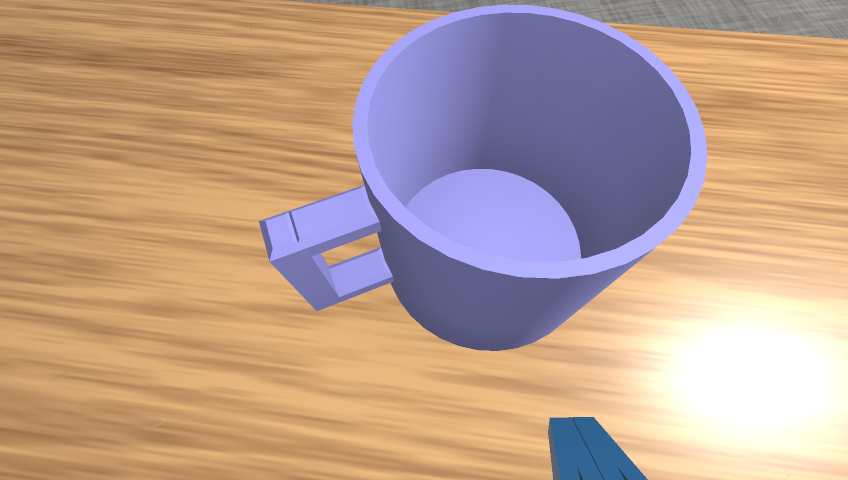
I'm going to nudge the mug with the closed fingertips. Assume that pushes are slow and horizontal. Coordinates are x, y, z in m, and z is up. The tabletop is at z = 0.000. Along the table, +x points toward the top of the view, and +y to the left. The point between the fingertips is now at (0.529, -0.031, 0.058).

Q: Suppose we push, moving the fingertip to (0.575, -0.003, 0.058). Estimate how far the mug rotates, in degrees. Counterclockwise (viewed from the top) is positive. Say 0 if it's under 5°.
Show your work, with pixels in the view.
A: The push goes from (570, 424) to (436, 232).
In the view, it goes mostly up.
The center of mass is at (481, 216). Projected to the push's height, it's at (491, 172).
The push's line passes left of the center of mass.
Pushing up, left of the center of mass, turns it clockwise.
Answer: -17

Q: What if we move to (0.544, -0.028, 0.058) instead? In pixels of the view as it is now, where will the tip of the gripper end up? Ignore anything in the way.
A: (546, 352)
